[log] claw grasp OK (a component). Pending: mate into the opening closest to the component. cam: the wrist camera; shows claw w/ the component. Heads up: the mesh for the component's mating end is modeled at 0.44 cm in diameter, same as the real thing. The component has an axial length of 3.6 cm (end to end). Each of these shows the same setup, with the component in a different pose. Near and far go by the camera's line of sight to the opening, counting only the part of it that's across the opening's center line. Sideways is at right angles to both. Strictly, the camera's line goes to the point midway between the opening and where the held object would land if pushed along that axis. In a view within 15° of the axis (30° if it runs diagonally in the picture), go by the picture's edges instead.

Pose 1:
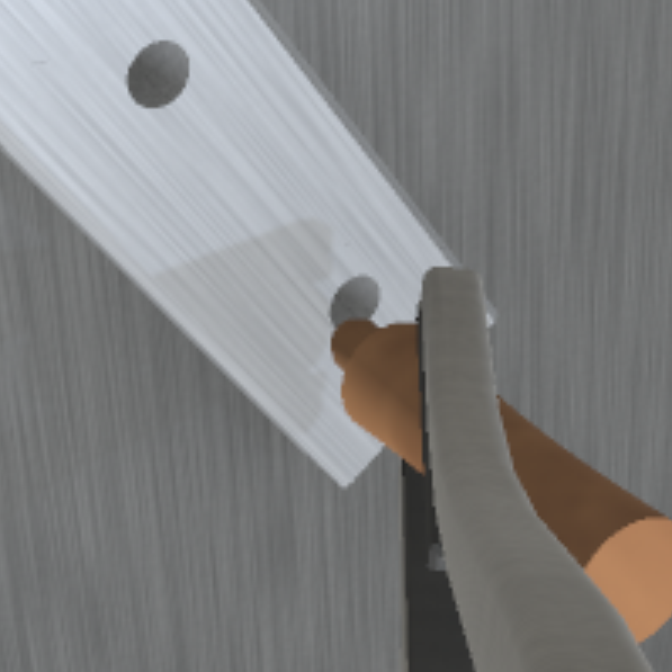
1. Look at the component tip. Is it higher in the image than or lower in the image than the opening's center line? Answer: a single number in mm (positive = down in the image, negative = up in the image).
2.5
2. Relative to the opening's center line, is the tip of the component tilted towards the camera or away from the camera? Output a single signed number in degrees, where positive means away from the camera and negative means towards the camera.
7
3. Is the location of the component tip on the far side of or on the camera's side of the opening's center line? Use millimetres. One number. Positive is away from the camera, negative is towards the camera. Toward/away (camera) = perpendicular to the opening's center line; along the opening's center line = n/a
-1.7
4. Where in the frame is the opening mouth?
[355, 303]
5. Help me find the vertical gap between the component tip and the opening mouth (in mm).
3.1 mm

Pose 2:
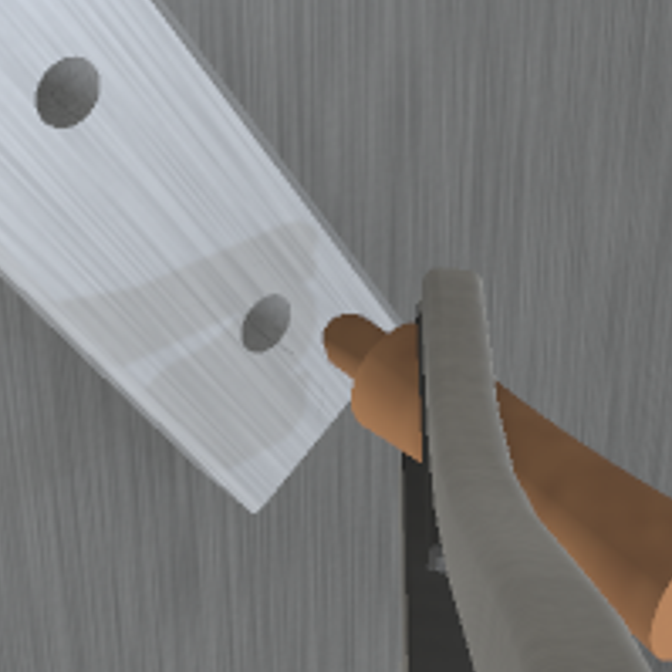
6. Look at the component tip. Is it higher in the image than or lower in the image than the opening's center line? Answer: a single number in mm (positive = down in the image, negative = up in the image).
-2.5
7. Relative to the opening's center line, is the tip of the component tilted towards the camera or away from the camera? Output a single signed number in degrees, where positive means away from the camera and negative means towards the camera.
0
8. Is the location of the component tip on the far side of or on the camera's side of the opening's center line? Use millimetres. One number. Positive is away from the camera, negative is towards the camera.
3.0
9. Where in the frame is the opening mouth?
[266, 323]
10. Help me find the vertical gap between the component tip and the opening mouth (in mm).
4.0 mm

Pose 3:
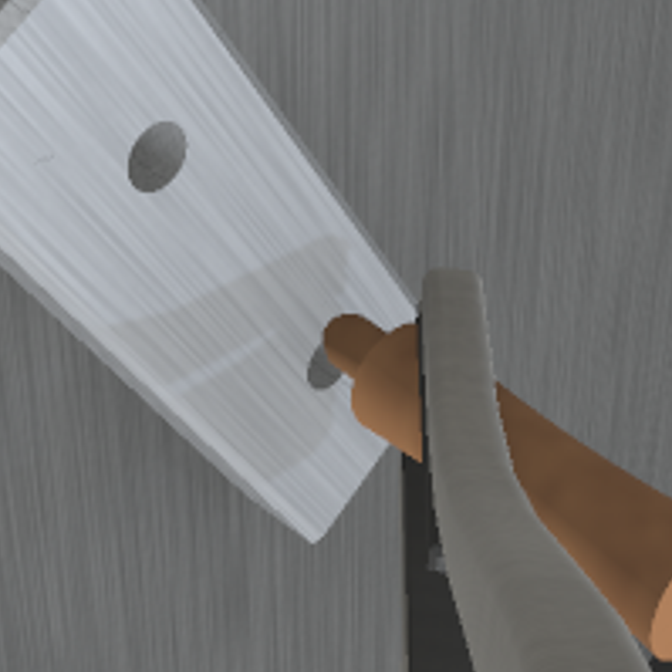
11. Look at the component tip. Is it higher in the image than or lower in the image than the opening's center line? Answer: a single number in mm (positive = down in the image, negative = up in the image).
-2.2
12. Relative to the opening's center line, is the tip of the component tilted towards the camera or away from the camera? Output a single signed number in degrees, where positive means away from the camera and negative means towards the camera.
5
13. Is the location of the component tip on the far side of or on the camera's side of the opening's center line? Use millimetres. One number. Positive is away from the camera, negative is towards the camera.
-1.7
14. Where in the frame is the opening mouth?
[330, 361]
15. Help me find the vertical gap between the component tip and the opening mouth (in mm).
0.3 mm

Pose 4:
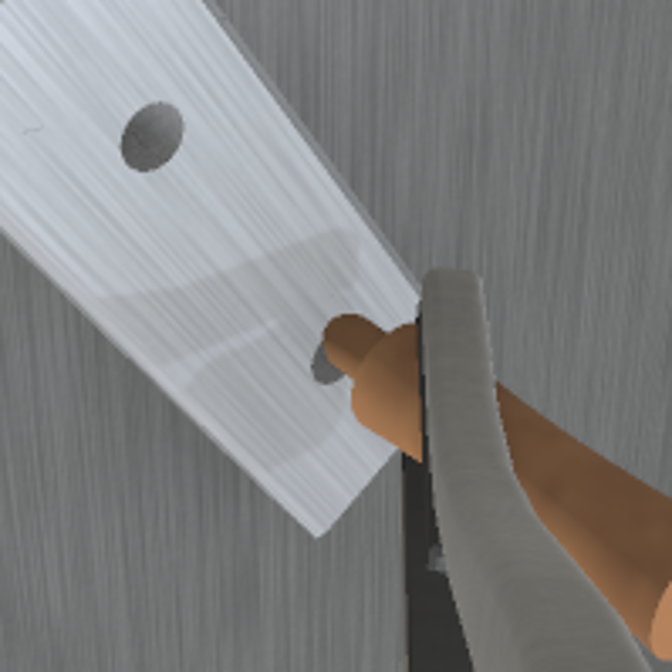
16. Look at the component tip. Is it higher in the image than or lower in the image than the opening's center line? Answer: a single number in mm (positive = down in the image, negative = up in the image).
-1.6
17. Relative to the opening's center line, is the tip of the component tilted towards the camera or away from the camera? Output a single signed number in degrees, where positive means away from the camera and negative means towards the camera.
0
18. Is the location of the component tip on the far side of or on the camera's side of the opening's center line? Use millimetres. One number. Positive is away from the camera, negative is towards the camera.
-2.4
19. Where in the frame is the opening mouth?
[336, 355]
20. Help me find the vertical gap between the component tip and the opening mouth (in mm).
0.5 mm
